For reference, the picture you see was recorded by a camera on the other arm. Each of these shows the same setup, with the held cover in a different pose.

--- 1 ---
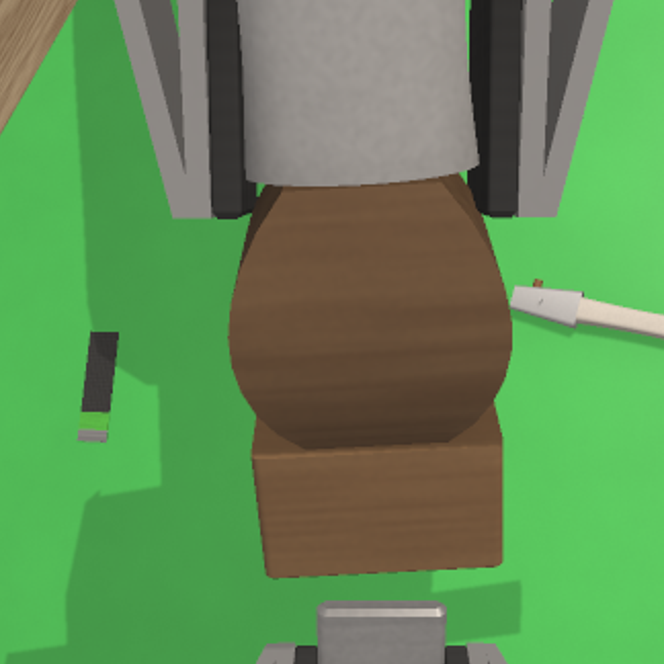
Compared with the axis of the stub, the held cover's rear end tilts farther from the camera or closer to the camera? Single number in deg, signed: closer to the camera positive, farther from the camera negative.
0
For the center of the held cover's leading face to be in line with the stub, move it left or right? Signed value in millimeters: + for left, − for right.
0.0
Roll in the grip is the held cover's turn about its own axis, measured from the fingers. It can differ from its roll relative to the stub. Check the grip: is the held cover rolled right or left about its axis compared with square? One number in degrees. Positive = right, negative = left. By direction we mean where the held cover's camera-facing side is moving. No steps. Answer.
0
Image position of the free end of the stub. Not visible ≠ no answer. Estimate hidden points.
(381, 604)

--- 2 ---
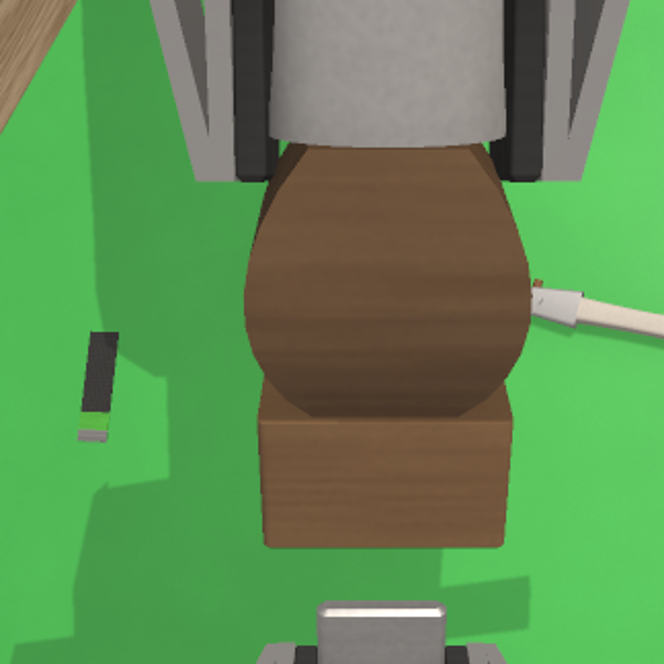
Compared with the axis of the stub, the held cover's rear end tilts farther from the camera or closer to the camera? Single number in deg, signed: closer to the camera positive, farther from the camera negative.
0
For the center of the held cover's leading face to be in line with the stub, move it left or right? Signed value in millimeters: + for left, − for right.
0.0
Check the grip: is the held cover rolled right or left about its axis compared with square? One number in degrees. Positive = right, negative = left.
0
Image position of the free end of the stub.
(381, 604)

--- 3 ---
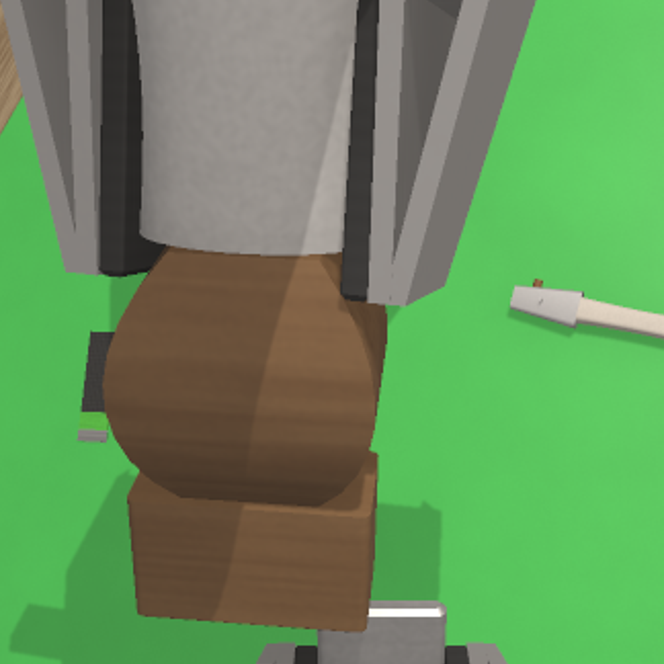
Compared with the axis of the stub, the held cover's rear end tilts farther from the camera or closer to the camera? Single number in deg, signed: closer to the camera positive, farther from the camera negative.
-1
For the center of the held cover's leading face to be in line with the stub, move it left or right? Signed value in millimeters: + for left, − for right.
-11.2
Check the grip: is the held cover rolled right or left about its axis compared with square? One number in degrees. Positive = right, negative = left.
+11
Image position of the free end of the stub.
(381, 604)

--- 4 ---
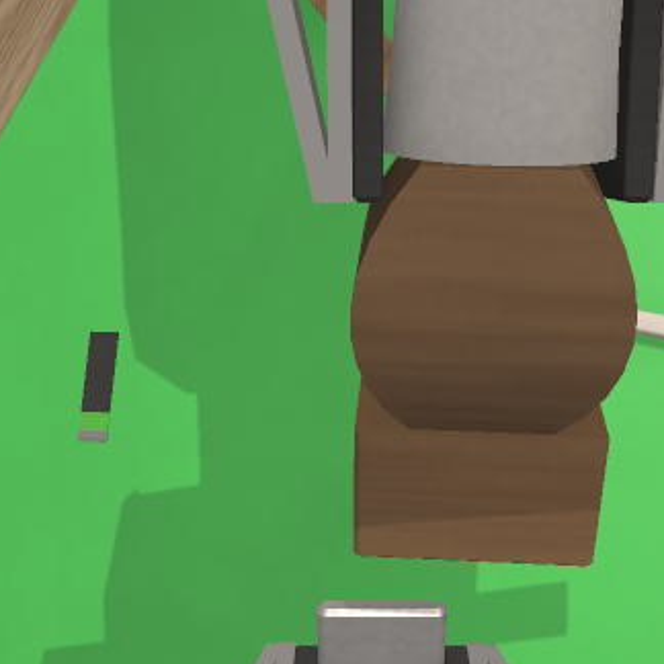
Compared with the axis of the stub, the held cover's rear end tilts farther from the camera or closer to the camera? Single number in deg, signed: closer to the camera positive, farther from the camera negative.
0
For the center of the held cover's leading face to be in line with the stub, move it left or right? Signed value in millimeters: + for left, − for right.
+7.8
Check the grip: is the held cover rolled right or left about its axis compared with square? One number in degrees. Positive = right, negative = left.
-3
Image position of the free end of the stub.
(381, 604)

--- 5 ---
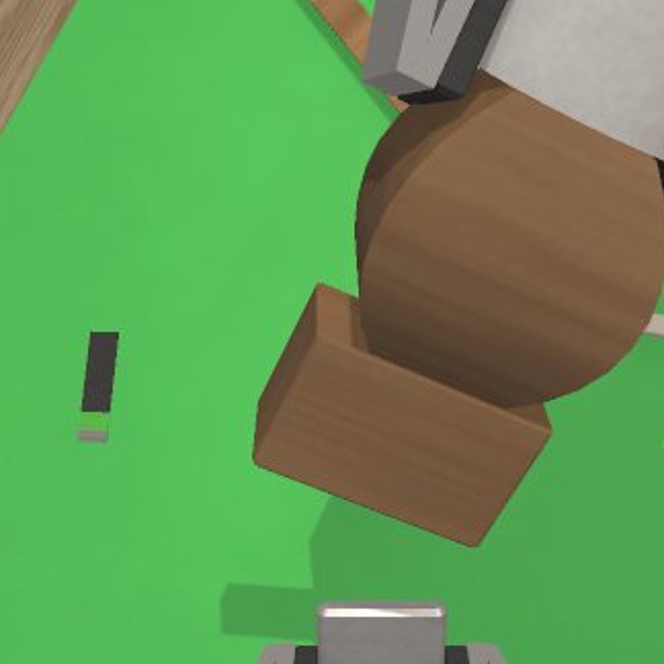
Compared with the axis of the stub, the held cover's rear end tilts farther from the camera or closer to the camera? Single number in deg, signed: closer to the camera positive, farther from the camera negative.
-1
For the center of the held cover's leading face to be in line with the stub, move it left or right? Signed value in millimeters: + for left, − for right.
-1.5
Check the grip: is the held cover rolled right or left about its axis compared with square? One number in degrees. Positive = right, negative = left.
0
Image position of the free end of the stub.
(381, 604)

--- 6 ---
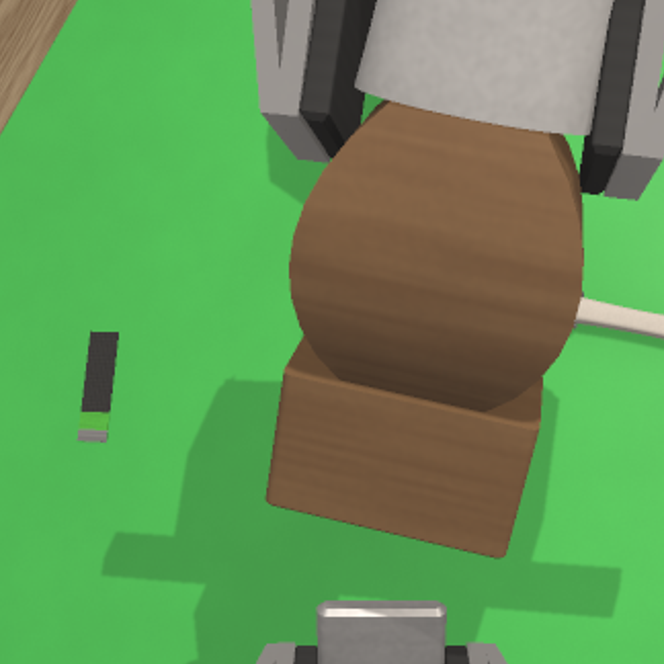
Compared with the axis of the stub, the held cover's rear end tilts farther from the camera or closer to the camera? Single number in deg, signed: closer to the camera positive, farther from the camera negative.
-2
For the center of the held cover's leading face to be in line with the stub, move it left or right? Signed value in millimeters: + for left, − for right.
+0.8
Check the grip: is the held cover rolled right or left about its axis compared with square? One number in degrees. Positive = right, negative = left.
0
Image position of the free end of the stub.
(381, 604)

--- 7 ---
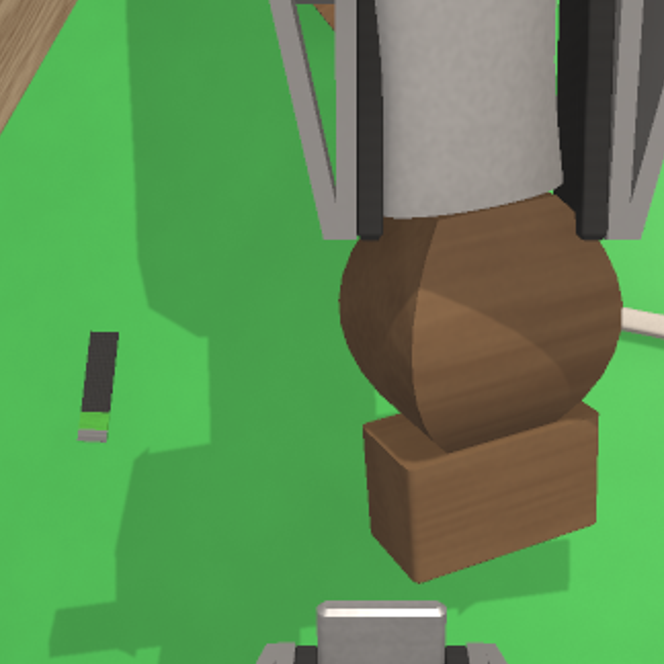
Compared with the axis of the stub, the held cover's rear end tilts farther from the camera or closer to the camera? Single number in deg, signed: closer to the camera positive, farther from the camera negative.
-3
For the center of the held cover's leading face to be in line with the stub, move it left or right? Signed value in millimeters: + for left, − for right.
+9.4
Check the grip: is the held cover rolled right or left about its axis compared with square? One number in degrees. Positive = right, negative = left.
+25
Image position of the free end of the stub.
(381, 604)

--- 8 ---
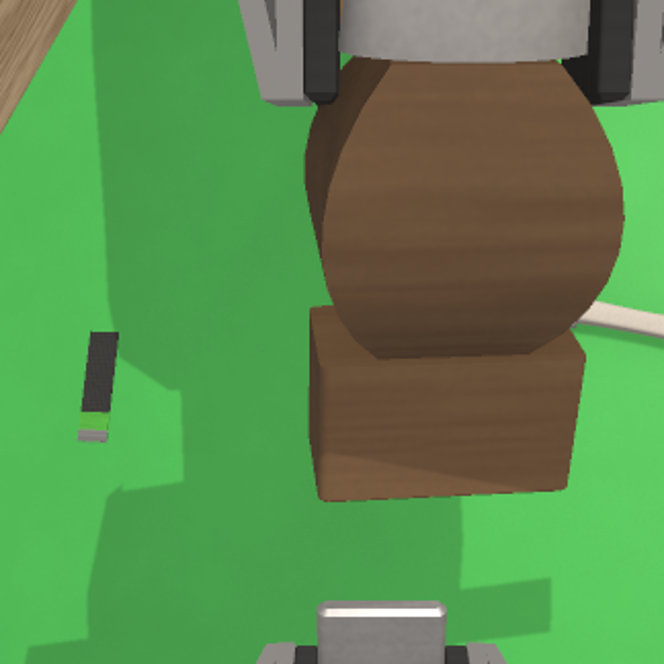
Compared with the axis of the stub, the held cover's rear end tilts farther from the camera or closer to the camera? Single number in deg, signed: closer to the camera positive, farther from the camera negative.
+1
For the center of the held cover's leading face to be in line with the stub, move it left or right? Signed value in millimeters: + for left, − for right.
+4.3
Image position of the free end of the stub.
(381, 604)
